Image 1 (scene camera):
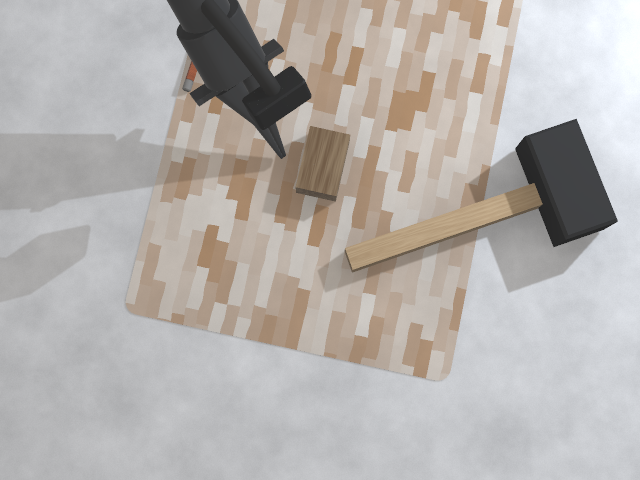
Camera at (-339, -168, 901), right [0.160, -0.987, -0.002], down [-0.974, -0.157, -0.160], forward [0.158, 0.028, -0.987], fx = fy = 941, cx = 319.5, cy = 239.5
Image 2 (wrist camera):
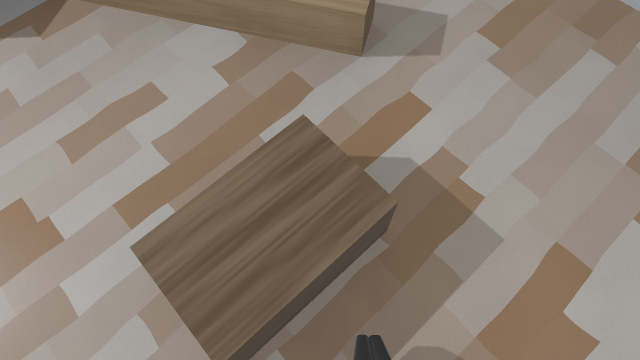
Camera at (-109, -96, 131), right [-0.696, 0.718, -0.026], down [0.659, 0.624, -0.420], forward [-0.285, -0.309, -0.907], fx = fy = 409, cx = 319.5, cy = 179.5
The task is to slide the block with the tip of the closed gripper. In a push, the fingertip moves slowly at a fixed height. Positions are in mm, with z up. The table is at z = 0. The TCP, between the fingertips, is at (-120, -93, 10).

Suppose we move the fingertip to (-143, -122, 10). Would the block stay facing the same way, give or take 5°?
No.
